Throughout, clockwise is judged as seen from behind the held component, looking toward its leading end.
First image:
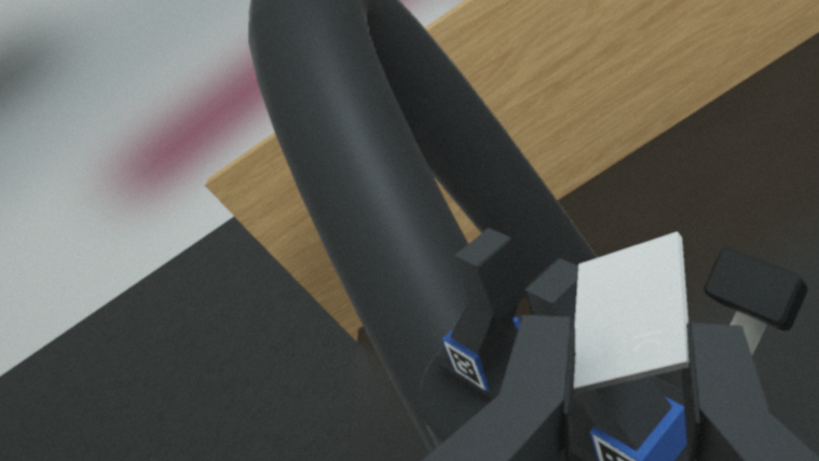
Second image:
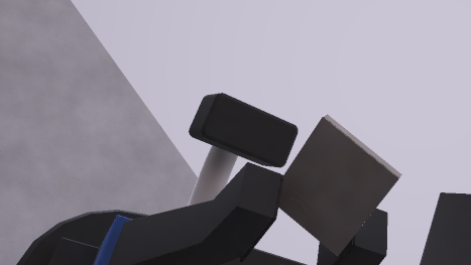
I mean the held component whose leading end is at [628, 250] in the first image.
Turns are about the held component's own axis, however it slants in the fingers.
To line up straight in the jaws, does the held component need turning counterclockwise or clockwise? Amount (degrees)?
clockwise, 29°
